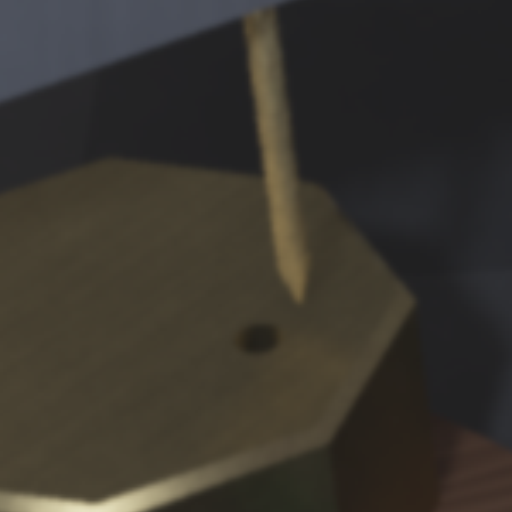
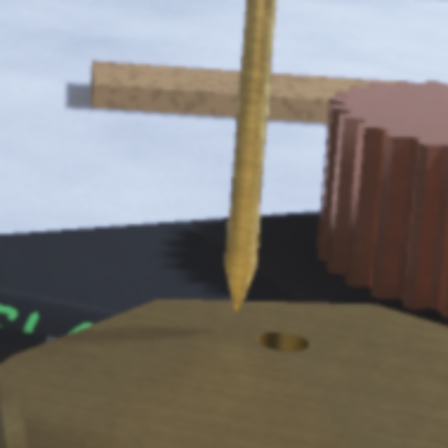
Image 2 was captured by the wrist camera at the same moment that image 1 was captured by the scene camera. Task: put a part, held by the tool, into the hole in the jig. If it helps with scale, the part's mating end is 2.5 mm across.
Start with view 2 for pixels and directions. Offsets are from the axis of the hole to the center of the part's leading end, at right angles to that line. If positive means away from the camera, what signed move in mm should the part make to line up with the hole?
-1.4 mm
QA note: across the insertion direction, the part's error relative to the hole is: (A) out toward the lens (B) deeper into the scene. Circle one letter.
B
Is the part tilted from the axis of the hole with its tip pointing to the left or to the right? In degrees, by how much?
0°
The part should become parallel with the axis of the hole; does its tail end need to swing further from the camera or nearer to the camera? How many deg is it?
0°
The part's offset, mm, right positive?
-3.9 mm
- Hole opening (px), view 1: (259, 338)
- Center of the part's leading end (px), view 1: (299, 301)
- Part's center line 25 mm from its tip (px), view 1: (264, 44)
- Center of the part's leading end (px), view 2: (236, 310)
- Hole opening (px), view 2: (283, 341)
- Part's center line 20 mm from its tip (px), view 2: (256, 63)
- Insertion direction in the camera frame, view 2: [-0.07, 0.99, 0.08]
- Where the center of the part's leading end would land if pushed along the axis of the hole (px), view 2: (235, 329)
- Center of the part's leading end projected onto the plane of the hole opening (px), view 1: (301, 317)
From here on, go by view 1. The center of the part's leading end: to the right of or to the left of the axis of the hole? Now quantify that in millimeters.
Right, 3.6 mm
